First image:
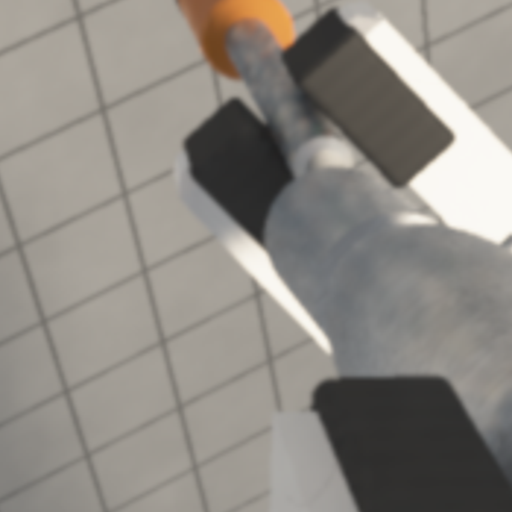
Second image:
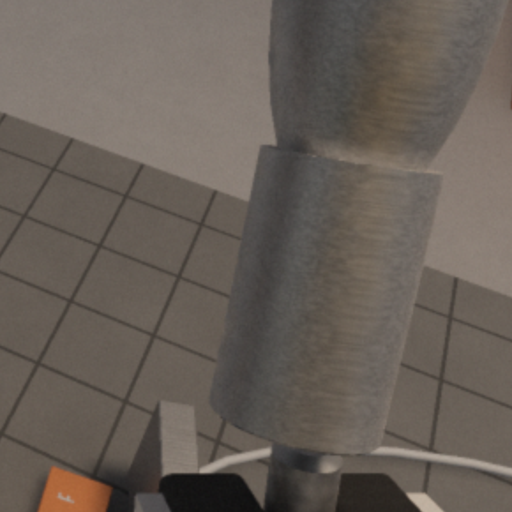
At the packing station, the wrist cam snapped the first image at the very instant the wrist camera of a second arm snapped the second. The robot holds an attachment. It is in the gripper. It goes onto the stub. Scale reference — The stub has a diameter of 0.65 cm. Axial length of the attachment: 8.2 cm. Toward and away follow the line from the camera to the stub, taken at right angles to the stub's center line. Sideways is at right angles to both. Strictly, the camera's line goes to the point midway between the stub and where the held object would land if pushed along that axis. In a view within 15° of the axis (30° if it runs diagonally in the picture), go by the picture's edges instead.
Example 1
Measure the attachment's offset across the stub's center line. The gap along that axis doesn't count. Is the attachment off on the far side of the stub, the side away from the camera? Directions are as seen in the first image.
Yes
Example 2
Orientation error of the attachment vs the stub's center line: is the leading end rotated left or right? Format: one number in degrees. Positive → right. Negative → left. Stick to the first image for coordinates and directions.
-6
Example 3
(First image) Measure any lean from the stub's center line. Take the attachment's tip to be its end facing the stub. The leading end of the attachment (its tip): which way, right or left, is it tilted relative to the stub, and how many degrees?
Left, 6°
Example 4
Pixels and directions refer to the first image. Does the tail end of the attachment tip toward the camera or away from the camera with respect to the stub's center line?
toward
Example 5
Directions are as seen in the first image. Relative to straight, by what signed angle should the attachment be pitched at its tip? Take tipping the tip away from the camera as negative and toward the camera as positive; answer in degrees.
+10°
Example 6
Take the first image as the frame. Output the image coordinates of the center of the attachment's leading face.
(334, 236)
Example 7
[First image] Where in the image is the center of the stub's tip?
(325, 169)
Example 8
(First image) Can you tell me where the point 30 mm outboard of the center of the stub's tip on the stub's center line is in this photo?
(403, 299)
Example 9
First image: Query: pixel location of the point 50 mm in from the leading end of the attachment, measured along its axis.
(495, 388)
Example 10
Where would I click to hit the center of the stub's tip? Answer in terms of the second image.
(308, 444)
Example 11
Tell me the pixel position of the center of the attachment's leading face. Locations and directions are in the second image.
(291, 422)
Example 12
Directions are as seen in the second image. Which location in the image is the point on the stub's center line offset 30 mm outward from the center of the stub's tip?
(354, 138)
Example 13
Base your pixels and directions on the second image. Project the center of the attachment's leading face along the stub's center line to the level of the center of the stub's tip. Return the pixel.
(285, 468)
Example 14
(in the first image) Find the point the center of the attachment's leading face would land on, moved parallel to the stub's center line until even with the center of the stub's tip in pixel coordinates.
(324, 217)
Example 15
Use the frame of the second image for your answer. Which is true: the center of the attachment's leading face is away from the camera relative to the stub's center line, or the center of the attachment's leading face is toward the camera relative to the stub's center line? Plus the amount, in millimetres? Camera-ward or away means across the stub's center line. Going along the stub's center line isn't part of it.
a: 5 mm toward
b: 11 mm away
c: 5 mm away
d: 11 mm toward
a
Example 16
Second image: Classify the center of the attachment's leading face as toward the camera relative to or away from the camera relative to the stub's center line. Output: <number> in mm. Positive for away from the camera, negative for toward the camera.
-5
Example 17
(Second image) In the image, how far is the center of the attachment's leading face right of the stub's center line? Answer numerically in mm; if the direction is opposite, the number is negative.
-2
